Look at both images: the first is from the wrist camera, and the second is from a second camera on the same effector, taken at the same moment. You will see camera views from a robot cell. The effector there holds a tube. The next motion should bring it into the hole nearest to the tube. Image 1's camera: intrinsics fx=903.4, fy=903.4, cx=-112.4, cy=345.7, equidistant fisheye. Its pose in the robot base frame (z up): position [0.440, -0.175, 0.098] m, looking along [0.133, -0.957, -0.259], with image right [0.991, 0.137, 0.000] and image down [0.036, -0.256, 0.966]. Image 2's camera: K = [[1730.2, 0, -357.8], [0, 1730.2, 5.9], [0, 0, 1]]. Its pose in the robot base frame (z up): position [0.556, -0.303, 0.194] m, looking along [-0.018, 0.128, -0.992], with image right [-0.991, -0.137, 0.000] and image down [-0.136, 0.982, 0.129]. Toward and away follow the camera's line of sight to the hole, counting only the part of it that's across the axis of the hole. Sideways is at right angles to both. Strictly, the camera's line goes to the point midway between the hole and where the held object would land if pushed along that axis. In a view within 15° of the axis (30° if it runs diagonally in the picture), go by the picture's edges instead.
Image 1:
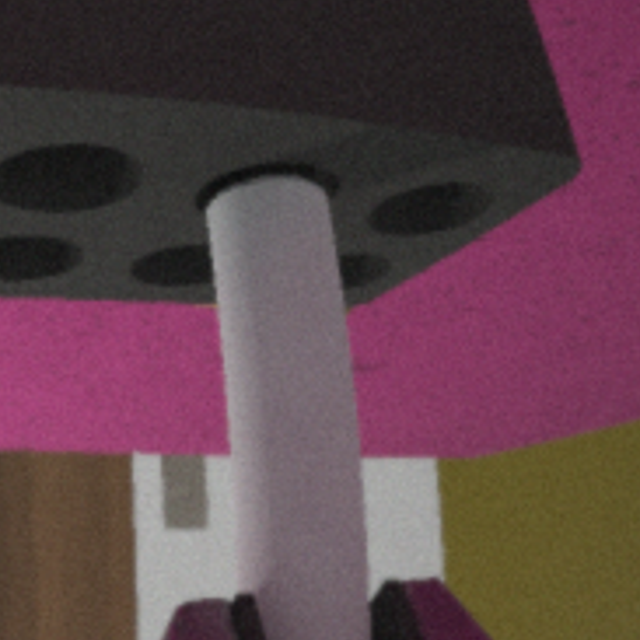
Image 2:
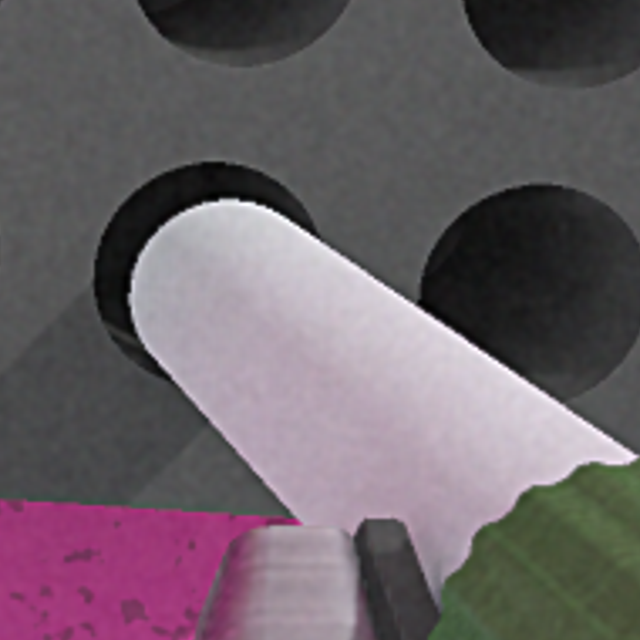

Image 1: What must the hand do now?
It's lined up and straight, so guide it straight in.
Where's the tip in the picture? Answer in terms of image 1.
[265, 199]
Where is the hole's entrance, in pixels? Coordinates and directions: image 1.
[267, 195]
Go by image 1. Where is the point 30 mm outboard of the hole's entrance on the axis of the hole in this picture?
[295, 421]
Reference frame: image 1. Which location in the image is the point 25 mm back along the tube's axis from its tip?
[290, 388]
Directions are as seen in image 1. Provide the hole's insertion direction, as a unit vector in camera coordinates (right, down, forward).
[0.00, -0.97, 0.26]
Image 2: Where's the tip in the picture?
[221, 290]
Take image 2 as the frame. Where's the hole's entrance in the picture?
[208, 275]
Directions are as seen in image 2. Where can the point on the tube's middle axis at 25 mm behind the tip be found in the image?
[339, 393]
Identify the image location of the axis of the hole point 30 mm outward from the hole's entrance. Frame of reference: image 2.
[351, 400]
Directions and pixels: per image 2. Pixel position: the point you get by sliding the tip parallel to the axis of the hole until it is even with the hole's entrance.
[217, 286]
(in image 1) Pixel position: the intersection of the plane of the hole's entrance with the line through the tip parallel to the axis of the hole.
[264, 191]
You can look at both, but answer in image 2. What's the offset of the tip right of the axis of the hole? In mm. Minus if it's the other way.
+1
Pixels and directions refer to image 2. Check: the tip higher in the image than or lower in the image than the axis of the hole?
lower
